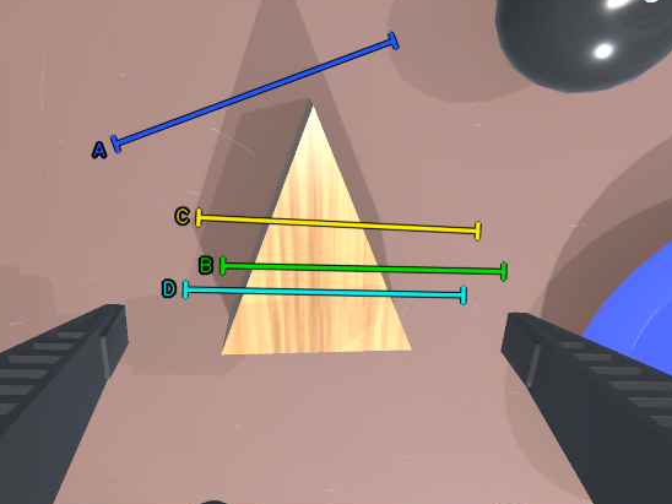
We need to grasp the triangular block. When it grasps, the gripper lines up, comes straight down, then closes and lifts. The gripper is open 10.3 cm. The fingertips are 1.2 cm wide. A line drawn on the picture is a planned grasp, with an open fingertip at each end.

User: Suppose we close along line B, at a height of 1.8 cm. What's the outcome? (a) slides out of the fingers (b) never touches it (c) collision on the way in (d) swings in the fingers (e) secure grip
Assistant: e
